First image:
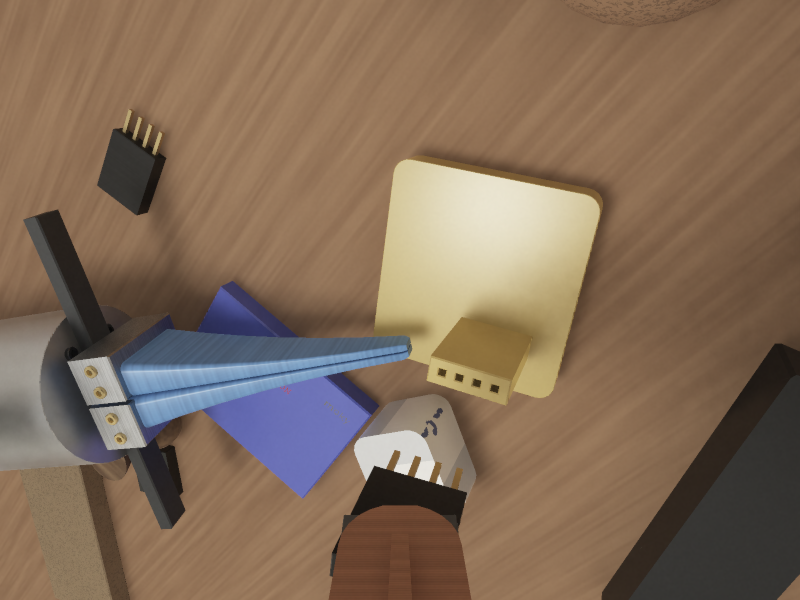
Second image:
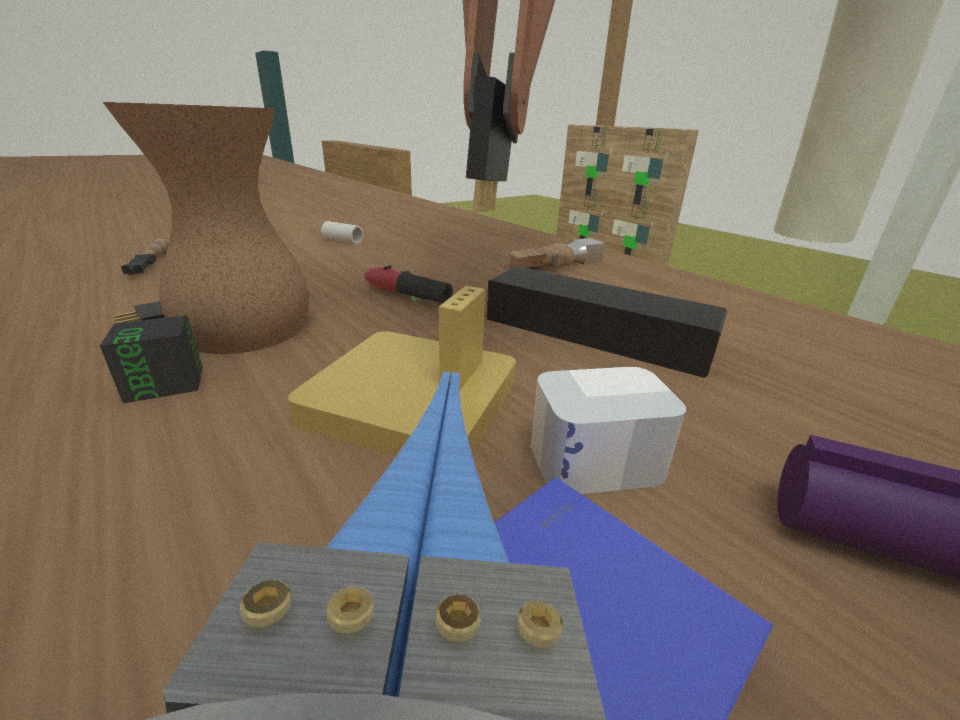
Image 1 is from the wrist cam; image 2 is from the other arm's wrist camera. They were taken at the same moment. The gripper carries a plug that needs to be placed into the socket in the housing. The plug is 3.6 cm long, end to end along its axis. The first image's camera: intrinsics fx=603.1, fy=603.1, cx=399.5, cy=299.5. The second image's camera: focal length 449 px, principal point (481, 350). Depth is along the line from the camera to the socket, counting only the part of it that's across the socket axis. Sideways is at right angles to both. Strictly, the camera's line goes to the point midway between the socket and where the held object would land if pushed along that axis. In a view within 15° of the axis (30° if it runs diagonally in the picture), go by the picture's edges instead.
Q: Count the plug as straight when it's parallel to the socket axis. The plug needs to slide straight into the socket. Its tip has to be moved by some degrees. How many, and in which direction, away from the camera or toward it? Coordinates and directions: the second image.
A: 5.0 degrees, away from the camera.
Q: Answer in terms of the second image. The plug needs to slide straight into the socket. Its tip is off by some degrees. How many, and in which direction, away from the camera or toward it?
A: 5.0 degrees, toward the camera.
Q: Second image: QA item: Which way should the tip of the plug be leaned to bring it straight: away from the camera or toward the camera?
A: The tip should be leaned 5.0° away from the camera.
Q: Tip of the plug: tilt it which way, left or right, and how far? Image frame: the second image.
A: 4.7° to the right
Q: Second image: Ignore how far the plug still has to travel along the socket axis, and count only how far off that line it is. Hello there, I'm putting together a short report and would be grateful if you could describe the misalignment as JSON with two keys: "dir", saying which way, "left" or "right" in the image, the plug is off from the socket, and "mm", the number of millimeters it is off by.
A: {"dir": "right", "mm": 6.4}
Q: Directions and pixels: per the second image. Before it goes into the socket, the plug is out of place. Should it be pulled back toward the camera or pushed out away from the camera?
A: Pushed out
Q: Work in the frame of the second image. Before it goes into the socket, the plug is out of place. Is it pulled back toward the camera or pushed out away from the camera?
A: Pulled back
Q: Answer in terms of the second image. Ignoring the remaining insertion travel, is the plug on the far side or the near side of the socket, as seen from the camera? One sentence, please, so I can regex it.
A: It is on the near side.
